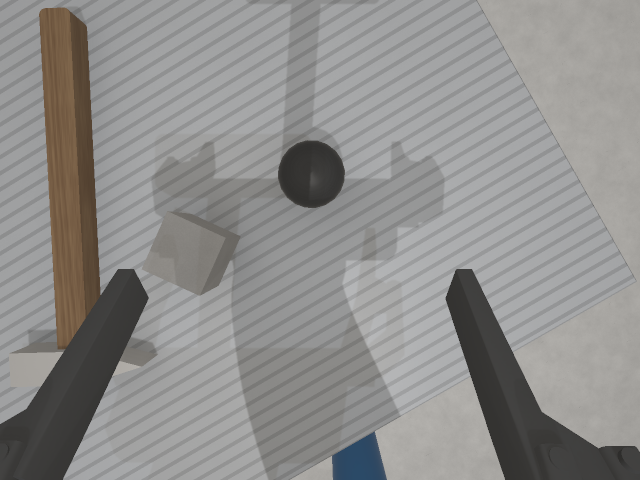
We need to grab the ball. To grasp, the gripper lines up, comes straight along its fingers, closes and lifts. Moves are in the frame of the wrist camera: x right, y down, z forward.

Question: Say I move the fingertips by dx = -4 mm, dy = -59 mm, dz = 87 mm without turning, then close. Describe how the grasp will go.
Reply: It slips out as the fingers close.

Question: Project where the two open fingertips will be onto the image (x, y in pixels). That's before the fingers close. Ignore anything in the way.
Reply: (208, 168) and (390, 167)

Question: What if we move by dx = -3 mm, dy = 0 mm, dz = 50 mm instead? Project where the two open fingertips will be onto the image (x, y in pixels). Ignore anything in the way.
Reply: (185, 271) and (405, 271)

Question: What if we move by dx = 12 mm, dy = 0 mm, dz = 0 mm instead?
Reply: (176, 284) and (485, 284)

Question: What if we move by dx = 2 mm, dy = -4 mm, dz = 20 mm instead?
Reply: (170, 268) and (435, 268)

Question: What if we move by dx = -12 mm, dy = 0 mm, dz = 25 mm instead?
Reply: (141, 277) and (399, 277)
